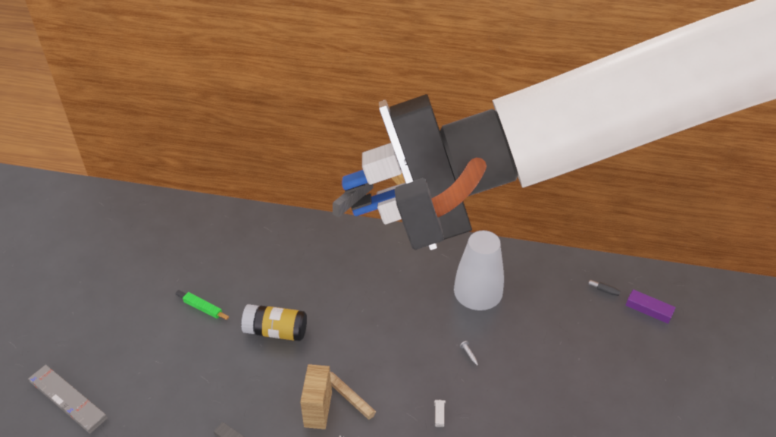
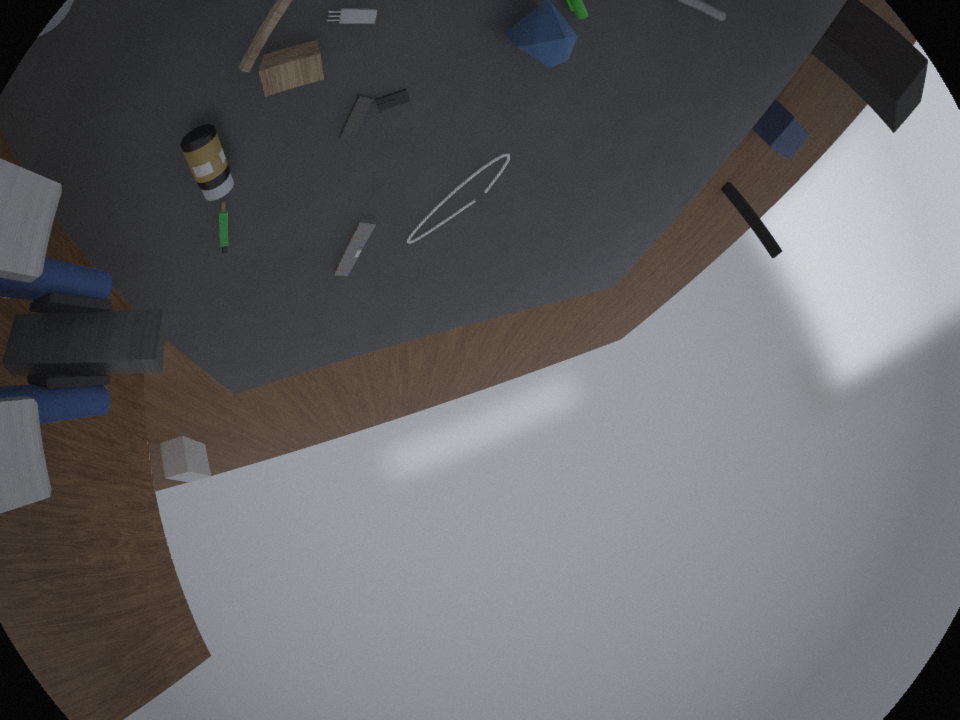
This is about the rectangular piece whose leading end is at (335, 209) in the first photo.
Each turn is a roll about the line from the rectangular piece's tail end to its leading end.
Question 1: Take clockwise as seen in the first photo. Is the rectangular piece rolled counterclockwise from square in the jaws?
no
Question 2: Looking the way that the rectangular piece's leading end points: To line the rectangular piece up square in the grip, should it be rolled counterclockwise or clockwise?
clockwise
